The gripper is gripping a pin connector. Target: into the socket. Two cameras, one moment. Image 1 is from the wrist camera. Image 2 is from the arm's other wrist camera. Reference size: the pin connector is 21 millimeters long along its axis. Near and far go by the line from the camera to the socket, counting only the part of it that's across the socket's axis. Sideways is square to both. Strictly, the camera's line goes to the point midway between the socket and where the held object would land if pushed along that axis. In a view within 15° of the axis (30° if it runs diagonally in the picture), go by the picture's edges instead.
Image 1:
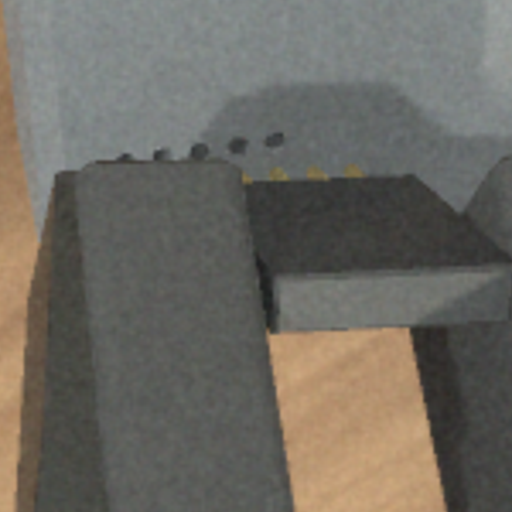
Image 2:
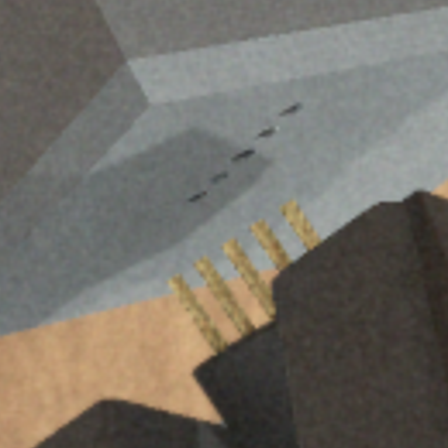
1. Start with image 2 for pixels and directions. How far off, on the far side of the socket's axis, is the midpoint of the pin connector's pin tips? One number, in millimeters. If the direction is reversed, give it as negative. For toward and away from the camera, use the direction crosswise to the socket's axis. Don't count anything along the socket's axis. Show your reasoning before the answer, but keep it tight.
Image 2: tip at (227, 241), socket at (241, 156)
Image 1: tip at (276, 174), socket at (200, 152)
Let g be the gap along the axis, d the offset away from image 2's camera, and s the offset to the right in image 2
s ≈ -3.0 mm
In image 2 it looks 4.3 mm out along the axis: 0.96 g + 0.29 d = 4.3
In image 1 it looks 4.2 mm across the axis (right is positive): 0.86 d - 0.51 s = 4.2
Solving: g = 3.5 mm, d = 3.1 mm
=> 3.1

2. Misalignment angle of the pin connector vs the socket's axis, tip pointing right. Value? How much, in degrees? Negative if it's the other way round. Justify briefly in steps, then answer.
Tip at (227, 241)
10 mm back along its center line: (319, 376)
If it were straight, that would be at (300, 384)
The difference has a component of 20.3 px right
At about 17.03 px/mm, that's 20.3 / 17.03 = 1.2 mm
Its rear end leans asin(1.2 / 10) = 7° that way, so its tip points left
=> -7

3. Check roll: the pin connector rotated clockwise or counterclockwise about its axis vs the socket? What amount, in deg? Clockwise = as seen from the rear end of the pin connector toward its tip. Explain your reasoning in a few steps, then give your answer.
Across its tip, its midline runs from (168, 280) to (291, 199)
Matched to the socket, that would run from (175, 275) to (283, 204)
So it's rolled about 9° clockwise
=> clockwise, 9 degrees

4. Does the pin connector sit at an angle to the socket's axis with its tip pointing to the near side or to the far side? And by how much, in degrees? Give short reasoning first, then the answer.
If it were straight, the pin connector would be seen about 75° from end-on
It's seen about 90° from end-on
Its rear end leans 90 - 75 = 15° to the far side, so its tip points to the near side
=> near side, 15 degrees
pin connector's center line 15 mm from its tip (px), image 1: (357, 259)
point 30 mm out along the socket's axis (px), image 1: (305, 465)
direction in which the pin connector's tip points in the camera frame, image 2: [-0.54, -0.84, 0.07]
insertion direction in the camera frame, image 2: [-0.37, -0.89, 0.28]
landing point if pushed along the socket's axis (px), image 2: (202, 192)
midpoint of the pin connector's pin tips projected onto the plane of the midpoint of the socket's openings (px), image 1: (264, 144)
